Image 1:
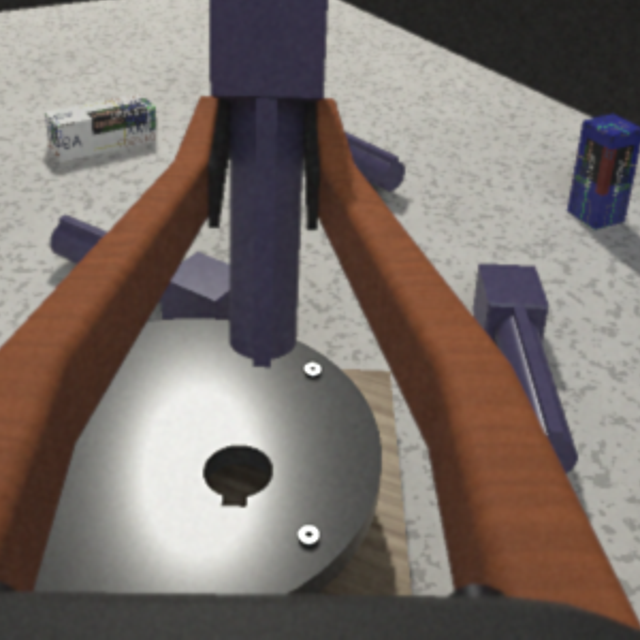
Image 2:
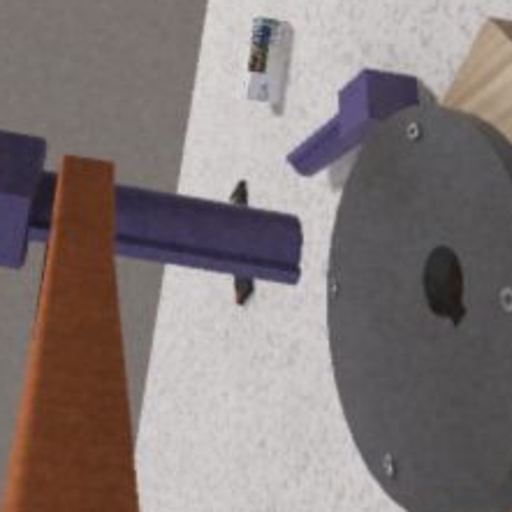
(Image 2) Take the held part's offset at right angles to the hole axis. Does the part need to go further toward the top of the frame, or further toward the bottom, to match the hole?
Further toward the bottom
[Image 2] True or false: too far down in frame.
False
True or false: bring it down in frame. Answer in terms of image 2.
True
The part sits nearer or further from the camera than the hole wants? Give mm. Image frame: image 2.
Nearer, 5.2 mm.
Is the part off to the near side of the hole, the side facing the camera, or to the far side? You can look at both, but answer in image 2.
near
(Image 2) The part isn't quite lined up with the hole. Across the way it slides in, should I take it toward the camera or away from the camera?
away
